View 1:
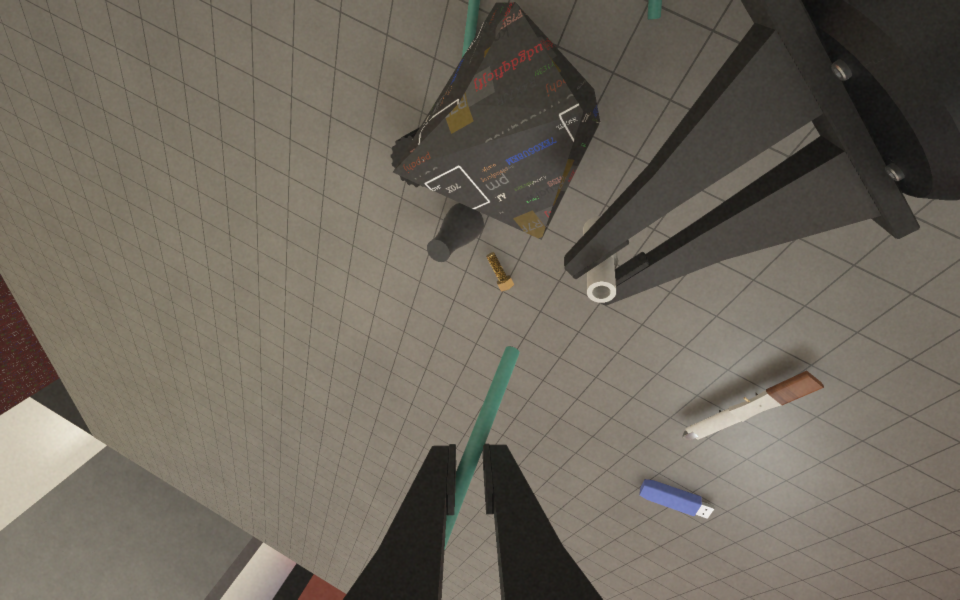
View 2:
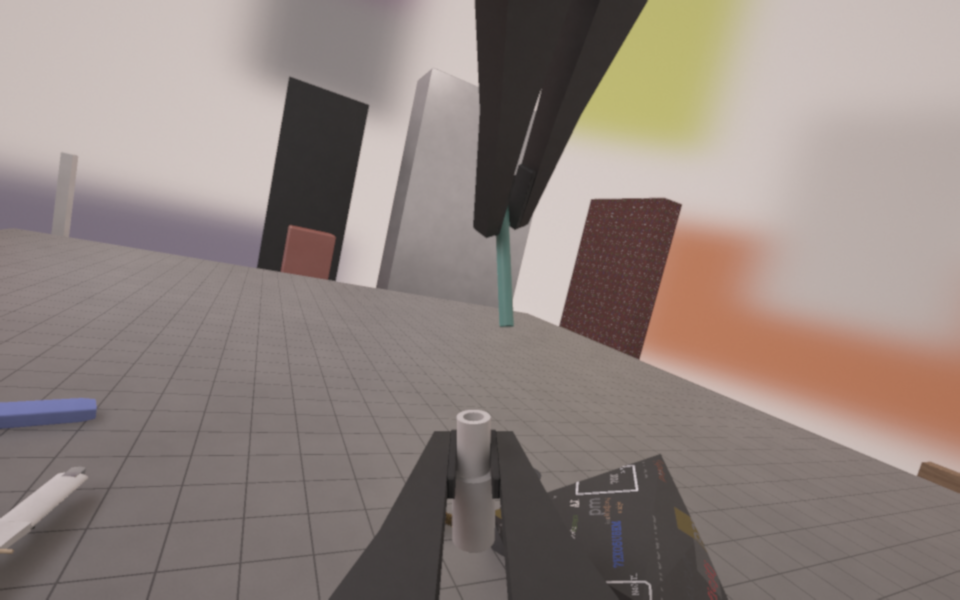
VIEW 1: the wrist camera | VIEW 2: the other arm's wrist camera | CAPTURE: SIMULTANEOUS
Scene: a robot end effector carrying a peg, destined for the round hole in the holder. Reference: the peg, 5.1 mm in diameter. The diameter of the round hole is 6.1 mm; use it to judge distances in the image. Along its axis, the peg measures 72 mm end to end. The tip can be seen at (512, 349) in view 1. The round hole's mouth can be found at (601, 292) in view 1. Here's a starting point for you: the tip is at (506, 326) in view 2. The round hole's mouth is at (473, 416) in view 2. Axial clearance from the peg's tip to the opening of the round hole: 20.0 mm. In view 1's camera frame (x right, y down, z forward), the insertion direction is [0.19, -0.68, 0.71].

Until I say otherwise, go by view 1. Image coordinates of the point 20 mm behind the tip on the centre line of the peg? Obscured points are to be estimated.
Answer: (491, 403)

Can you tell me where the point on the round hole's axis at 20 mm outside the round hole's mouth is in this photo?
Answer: (602, 335)

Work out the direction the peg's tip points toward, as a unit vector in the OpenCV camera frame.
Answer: [0.38, -0.81, 0.46]

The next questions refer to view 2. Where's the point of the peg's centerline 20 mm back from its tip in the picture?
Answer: (504, 270)

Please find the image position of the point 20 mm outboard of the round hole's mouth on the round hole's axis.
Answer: (473, 348)

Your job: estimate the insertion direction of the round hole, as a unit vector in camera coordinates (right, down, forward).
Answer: [0.00, 0.99, 0.16]

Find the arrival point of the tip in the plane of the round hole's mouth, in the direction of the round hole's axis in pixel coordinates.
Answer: (506, 383)

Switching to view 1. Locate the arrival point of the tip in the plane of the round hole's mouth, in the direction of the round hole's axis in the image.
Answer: (519, 308)

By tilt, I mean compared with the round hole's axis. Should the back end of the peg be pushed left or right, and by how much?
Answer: Right, 13°

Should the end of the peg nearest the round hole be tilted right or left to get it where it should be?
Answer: left

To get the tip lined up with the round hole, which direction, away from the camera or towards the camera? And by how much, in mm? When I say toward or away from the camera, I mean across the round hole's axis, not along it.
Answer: 10.3 mm towards

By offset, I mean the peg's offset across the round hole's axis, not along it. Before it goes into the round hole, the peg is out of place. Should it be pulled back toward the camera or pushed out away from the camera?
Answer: Pulled back

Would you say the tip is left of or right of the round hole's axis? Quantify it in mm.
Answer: 28.1 mm left

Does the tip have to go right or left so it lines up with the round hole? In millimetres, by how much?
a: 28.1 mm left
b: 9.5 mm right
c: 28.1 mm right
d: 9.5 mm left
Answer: c

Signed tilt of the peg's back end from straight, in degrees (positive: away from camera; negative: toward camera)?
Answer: +15°

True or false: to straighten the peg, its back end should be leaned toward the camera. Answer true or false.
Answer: true
